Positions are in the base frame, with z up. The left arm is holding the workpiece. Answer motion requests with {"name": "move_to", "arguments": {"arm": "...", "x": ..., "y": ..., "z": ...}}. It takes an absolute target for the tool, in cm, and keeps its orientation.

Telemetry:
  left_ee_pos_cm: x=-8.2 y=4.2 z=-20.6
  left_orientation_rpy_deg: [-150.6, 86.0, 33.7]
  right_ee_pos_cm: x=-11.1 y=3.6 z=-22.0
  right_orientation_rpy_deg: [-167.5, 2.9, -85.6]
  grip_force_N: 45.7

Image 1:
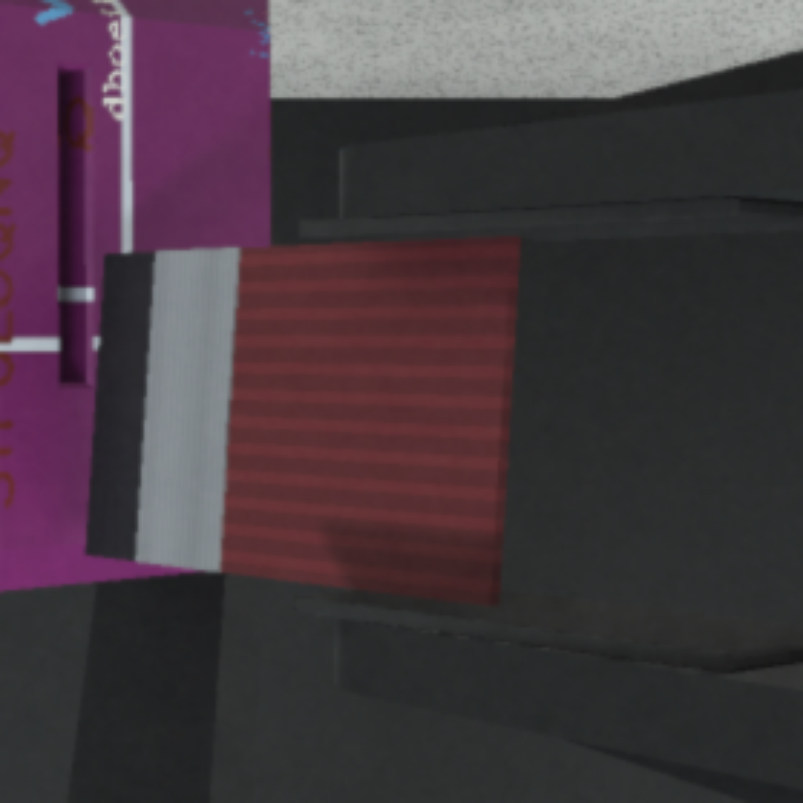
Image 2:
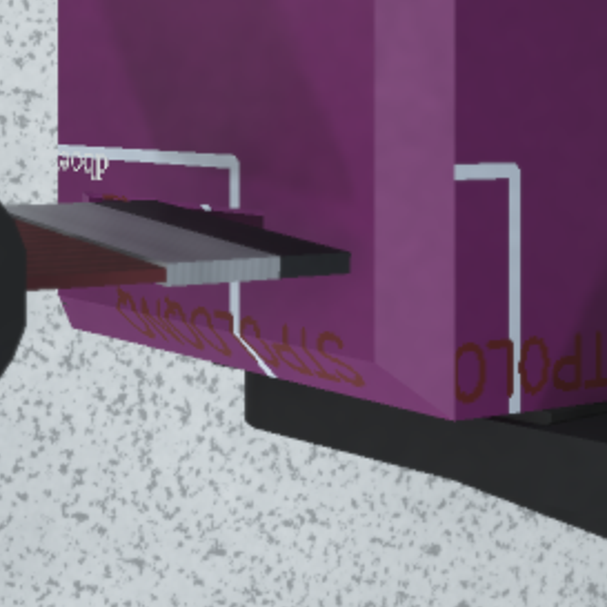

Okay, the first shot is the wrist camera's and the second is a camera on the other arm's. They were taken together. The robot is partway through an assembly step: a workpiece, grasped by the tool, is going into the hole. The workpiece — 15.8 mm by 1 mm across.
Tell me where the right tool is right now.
x=-11.1 y=3.6 z=-22.0
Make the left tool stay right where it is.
{"name": "move_to", "arguments": {"arm": "left", "x": -8.2, "y": 4.2, "z": -20.6}}
